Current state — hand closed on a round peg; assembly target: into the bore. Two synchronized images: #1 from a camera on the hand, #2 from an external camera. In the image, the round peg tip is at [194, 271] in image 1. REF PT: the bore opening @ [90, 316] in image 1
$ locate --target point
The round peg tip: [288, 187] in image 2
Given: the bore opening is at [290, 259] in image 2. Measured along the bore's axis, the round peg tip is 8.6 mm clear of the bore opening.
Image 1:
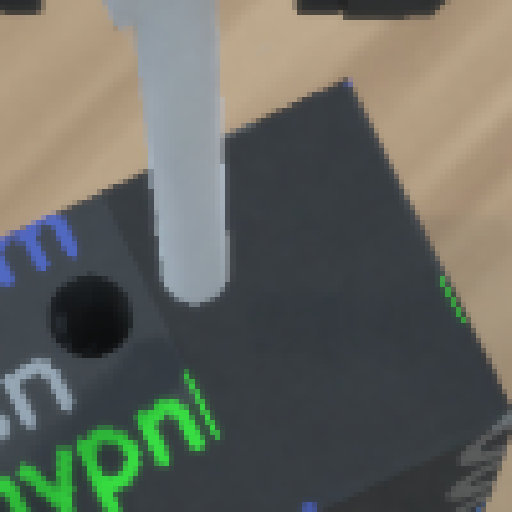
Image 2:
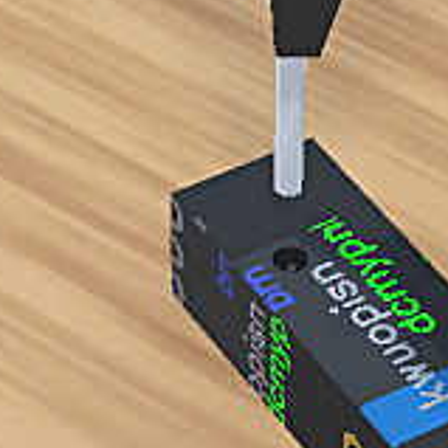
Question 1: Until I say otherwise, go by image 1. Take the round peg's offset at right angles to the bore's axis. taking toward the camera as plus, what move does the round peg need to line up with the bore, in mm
-1.3 mm

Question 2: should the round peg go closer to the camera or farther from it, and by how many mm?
farther from the camera, 1.3 mm

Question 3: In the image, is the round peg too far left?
No

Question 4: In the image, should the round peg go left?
Yes

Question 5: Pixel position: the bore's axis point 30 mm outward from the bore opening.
[50, 109]

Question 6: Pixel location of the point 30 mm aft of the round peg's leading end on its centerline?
[177, 36]

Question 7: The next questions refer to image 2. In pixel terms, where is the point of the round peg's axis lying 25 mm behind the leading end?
[290, 65]

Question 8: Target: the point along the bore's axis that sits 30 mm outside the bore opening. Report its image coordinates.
[293, 115]

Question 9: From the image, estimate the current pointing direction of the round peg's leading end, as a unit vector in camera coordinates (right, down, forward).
[-0.04, 0.71, 0.71]

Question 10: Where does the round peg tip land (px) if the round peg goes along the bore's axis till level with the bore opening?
[287, 227]

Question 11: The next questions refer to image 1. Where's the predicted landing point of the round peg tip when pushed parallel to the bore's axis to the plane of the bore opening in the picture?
[198, 321]
